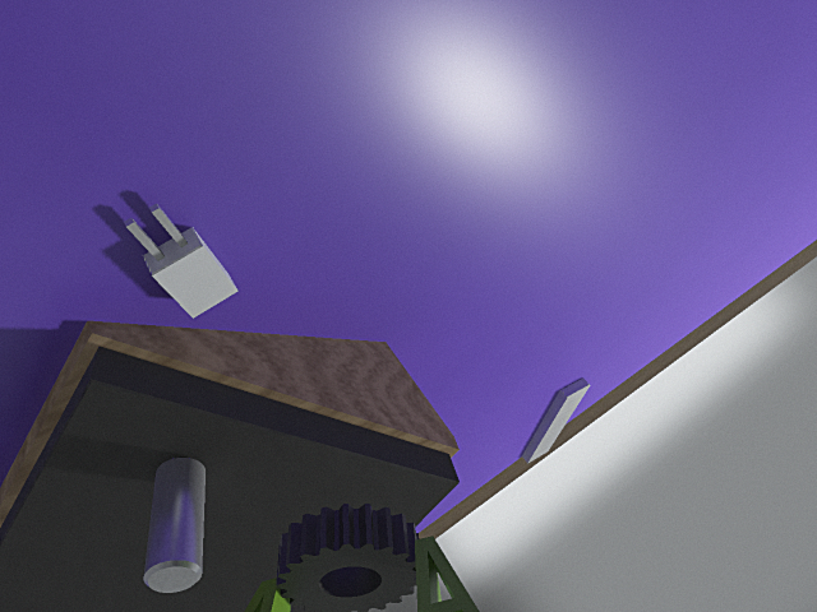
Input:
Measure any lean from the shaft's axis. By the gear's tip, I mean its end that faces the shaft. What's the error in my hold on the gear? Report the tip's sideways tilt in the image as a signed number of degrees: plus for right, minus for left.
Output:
8°
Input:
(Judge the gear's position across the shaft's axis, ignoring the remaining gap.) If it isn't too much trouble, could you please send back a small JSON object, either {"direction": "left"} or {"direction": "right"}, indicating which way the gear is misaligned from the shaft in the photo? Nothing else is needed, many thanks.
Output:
{"direction": "right"}
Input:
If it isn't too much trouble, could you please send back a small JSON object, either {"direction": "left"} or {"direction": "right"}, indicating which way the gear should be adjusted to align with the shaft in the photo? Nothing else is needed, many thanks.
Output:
{"direction": "left"}
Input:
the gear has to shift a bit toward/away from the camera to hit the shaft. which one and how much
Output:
away, 12.2 mm
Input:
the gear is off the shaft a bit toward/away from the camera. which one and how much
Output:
toward, 12.2 mm
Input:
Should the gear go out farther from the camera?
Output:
Yes
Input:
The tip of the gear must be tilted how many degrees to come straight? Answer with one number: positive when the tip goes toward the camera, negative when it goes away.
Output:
-3°
